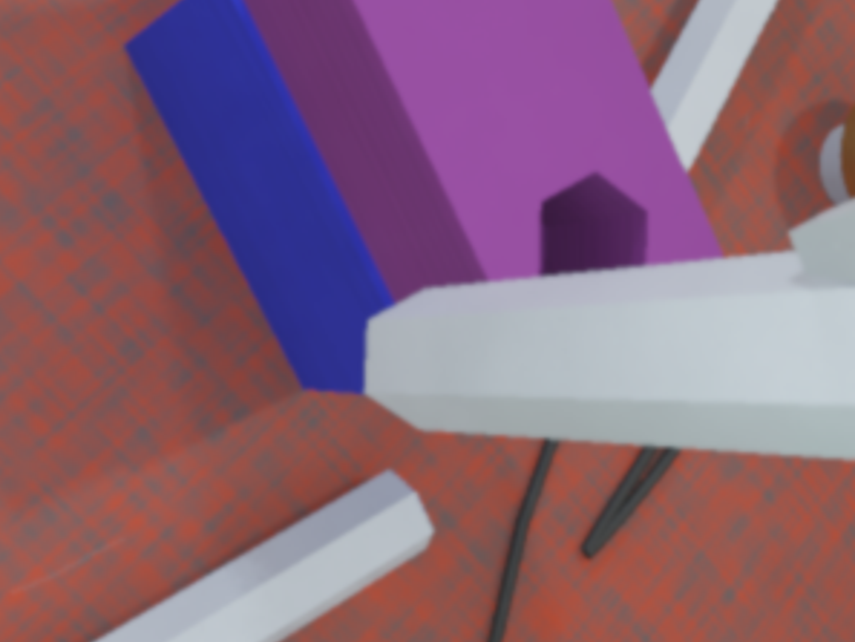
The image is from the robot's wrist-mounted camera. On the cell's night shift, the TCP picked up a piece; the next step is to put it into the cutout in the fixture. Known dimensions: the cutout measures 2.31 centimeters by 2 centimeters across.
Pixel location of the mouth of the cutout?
(594, 242)
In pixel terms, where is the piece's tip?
(419, 359)
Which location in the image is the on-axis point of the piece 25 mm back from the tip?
(511, 357)
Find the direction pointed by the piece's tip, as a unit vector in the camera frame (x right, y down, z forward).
[-0.61, 0.07, 0.79]
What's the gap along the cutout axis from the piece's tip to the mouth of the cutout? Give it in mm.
6 mm
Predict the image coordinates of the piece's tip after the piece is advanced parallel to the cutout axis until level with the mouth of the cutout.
(403, 358)
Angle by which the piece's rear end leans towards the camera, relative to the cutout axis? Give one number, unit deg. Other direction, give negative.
-4
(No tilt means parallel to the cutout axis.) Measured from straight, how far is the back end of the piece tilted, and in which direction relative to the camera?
4°, away from the camera
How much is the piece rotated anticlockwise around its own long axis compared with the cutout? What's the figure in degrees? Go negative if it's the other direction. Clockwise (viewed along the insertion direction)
-1
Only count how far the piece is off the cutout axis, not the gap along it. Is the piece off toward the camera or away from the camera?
toward the camera
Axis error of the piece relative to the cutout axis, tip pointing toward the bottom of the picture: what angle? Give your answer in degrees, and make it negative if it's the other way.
0
